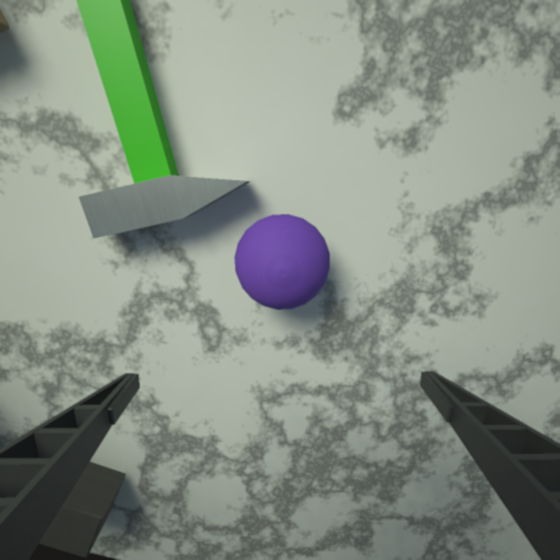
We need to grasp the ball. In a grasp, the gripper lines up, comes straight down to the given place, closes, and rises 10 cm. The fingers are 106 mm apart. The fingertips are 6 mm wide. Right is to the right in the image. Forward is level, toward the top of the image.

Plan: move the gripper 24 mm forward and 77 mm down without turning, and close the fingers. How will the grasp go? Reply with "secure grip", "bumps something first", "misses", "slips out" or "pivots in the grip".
slips out
